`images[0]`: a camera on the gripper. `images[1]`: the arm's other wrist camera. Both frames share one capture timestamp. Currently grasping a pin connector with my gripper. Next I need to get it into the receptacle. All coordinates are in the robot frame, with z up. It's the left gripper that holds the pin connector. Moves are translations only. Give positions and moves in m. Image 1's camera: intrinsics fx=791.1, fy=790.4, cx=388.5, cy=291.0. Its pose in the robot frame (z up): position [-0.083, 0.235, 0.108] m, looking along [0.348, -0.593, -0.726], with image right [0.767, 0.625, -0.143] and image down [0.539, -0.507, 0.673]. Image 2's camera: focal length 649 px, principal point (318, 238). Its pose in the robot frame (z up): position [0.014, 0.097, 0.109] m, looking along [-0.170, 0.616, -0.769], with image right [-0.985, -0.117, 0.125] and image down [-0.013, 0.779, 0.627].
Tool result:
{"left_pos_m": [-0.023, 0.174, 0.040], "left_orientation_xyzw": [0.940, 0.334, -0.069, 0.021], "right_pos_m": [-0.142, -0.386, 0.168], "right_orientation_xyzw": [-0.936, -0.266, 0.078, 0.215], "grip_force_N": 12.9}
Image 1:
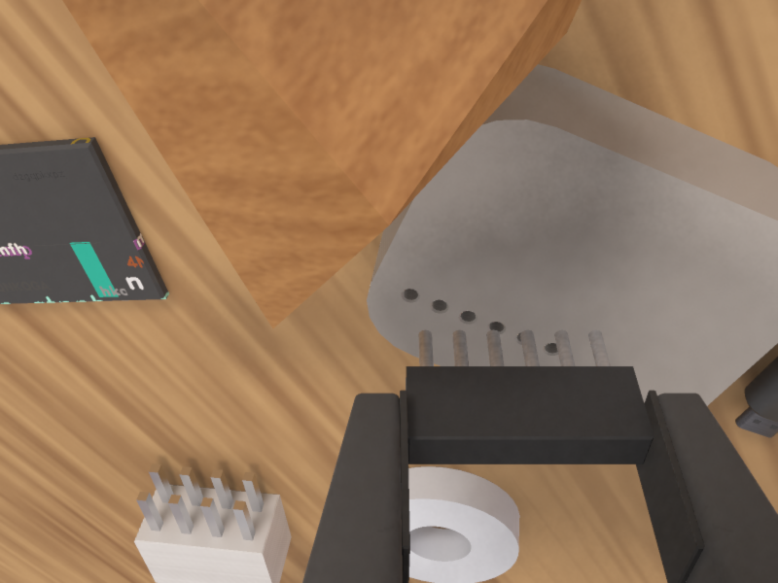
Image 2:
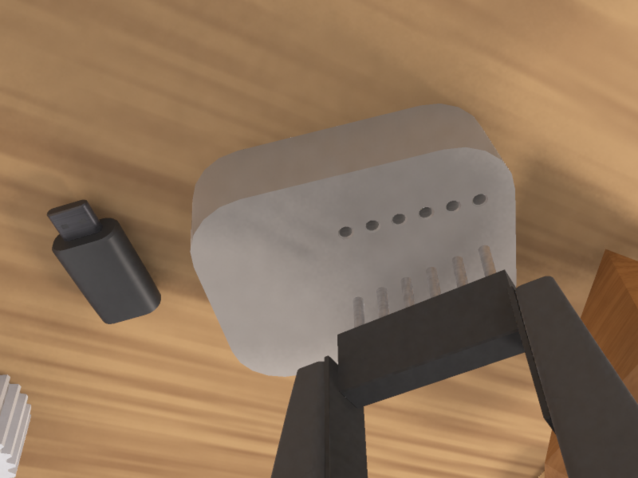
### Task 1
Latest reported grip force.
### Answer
12.9 N

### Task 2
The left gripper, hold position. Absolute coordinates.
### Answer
[-0.023, 0.174, 0.040]
